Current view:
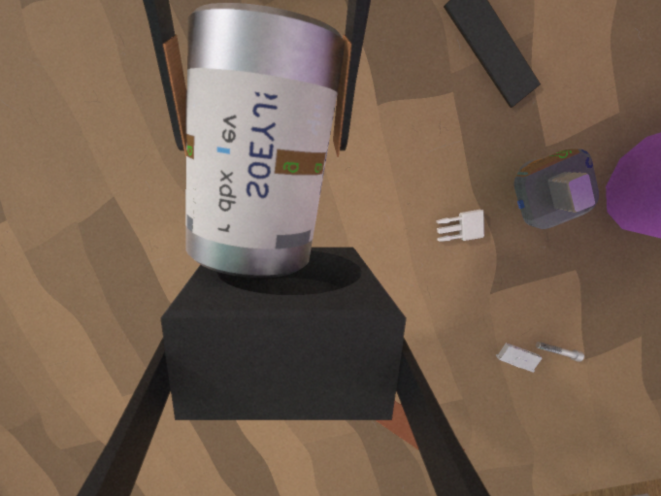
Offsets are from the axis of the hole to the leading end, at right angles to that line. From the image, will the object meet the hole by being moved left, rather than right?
No

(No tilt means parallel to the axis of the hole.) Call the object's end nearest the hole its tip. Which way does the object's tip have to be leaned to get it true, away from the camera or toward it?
Toward

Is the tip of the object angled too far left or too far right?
Too far left

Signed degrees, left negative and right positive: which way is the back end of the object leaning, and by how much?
+7°

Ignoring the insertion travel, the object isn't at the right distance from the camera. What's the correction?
Bring it closer to the camera.

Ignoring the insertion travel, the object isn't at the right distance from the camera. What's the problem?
It's too far from the camera.
